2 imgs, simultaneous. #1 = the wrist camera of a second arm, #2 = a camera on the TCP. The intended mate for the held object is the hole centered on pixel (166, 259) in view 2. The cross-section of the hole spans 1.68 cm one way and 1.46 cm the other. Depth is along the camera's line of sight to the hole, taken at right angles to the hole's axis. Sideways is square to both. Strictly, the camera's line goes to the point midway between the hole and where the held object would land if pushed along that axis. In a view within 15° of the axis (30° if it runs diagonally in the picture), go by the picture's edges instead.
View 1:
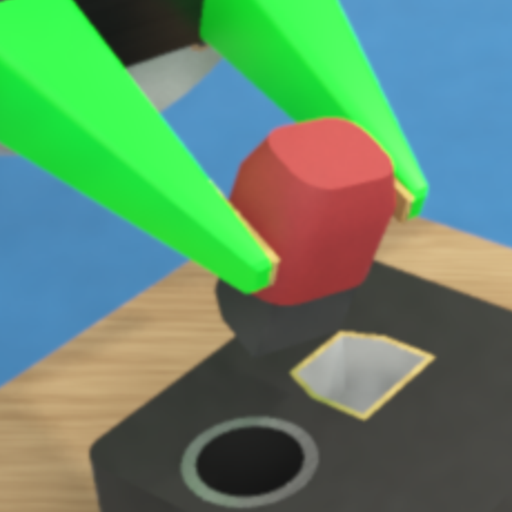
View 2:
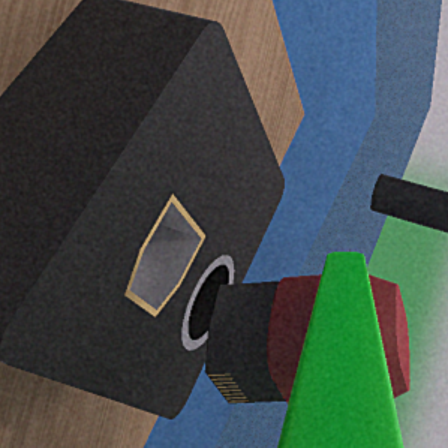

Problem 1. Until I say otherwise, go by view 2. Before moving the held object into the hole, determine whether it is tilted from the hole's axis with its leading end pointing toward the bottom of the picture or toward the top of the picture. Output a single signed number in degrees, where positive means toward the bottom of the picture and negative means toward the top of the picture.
+21

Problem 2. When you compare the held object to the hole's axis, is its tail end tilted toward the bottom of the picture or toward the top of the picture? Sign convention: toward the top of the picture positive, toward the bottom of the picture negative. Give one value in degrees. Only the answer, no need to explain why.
+21

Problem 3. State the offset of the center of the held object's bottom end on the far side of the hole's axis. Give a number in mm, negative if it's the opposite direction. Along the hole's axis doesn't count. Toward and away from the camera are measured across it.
+8.3

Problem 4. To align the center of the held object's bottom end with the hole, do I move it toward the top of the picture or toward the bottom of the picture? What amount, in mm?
Up, 9.6 mm

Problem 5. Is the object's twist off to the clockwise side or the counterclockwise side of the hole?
clockwise

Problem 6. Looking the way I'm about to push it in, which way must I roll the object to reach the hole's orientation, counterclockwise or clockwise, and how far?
Counterclockwise, 14°.
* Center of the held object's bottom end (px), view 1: (270, 313)
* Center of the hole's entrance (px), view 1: (357, 369)
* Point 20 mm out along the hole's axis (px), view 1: (352, 261)
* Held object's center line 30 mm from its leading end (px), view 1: (329, 157)
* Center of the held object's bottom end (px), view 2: (225, 347)
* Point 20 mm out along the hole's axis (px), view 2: (270, 297)
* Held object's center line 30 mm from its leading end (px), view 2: (398, 337)
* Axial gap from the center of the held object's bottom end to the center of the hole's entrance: 13.0 mm
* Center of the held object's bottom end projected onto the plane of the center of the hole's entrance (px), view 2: (160, 321)
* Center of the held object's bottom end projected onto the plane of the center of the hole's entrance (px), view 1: (276, 382)

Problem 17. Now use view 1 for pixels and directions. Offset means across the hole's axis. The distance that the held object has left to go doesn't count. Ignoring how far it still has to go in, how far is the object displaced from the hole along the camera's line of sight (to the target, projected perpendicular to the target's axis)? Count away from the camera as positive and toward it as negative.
-1.8 mm

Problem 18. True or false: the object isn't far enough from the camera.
True

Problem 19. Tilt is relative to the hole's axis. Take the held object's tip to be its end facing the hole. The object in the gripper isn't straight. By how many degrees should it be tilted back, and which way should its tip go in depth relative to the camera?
9°, tip toward the camera

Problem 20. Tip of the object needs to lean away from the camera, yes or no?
No
